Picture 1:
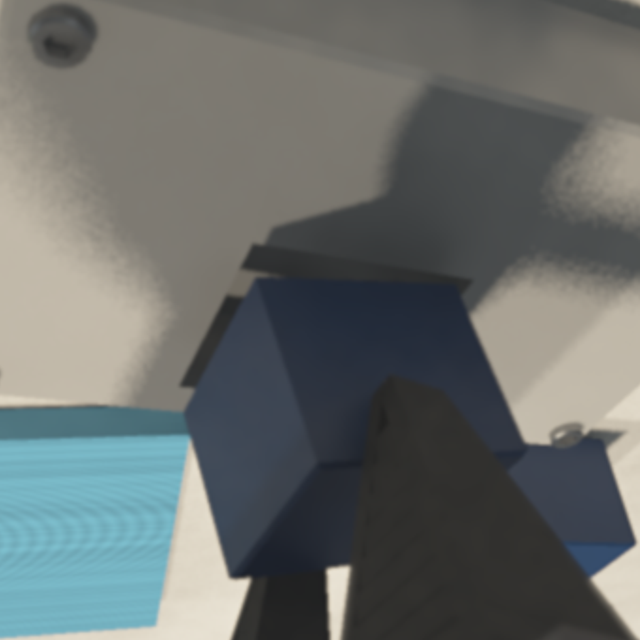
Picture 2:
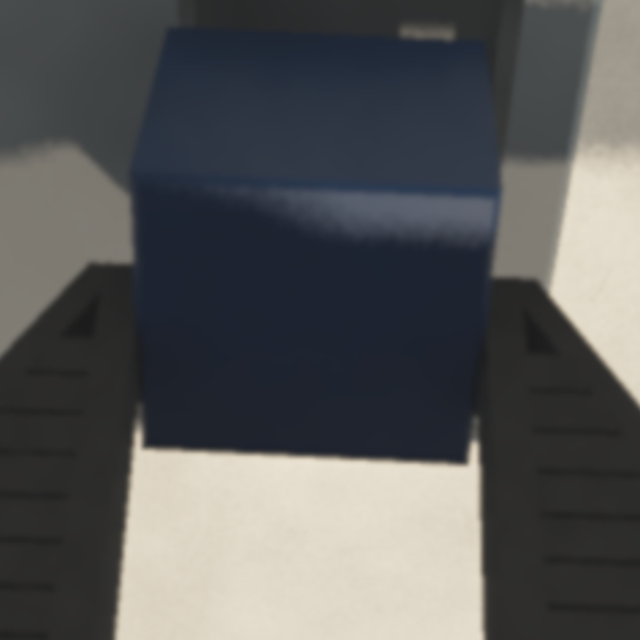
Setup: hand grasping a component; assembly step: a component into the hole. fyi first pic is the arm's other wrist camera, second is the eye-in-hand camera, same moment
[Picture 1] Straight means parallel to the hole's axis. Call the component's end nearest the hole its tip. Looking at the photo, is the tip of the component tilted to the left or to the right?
To the left.

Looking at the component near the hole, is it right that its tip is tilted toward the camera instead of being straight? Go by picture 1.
Yes

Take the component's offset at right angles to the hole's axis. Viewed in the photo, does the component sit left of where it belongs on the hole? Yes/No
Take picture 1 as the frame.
Yes

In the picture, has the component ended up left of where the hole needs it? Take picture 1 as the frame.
Yes

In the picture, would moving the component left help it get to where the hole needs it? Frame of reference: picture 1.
No

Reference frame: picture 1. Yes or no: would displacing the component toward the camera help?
No

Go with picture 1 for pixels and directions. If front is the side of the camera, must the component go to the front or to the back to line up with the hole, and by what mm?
To the back, 3.3 mm.

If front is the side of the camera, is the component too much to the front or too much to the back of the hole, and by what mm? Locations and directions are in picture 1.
Too much to the front, 3.3 mm.
